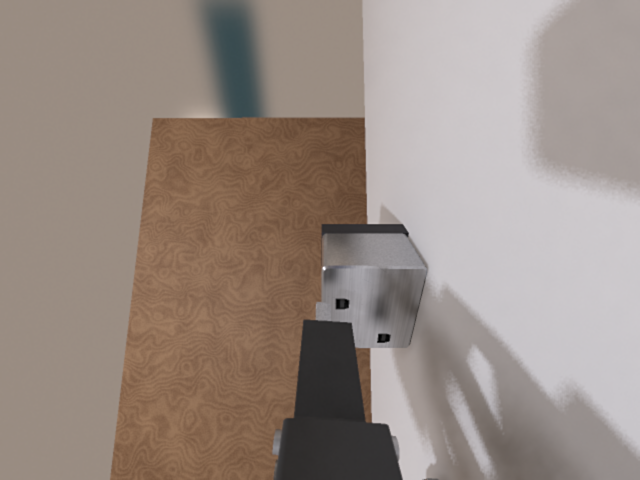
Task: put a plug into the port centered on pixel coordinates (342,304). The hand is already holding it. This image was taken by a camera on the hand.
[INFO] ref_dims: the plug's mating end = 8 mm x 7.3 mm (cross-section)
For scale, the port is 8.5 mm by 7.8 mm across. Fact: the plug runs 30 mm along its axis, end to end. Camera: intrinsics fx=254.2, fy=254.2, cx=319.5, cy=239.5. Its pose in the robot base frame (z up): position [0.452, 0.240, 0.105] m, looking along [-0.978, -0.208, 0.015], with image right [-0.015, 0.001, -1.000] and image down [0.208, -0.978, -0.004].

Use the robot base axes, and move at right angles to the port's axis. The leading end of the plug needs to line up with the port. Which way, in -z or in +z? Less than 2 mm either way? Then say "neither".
-z
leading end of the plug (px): x=323, y=306
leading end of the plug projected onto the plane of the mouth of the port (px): x=323, y=291
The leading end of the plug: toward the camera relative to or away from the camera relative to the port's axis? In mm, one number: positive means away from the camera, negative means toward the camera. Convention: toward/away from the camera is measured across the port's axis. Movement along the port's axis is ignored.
-10.0
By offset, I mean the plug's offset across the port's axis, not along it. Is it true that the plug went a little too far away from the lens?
No
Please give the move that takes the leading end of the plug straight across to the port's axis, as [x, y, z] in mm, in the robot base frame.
[-2.6, -9.0, -11.1]
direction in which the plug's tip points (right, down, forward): [0.01, -0.62, 0.79]
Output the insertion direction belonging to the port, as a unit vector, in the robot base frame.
[-0.96, 0.28, 0.00]
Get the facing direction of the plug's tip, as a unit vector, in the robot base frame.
[-0.90, 0.44, 0.00]
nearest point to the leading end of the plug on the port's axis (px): x=343, y=320
